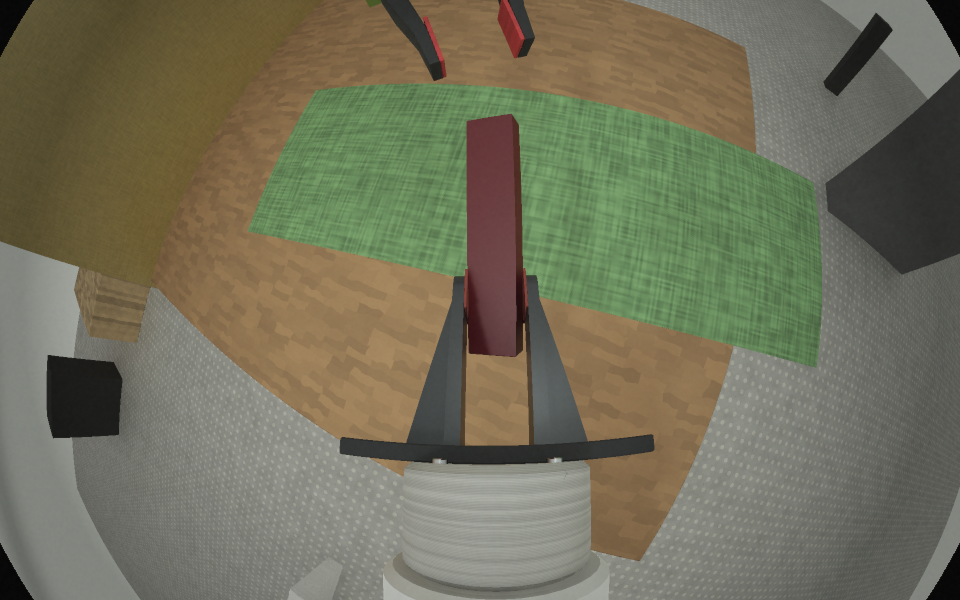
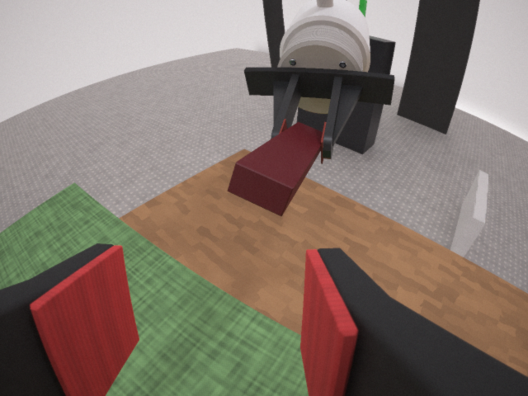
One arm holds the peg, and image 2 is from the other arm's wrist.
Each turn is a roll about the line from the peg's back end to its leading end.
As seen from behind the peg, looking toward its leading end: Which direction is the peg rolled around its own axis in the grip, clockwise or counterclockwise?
Counterclockwise
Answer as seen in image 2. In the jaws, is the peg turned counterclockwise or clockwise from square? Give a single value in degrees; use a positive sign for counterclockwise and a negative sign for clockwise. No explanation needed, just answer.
-18
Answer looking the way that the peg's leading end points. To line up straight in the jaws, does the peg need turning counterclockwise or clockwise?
Clockwise
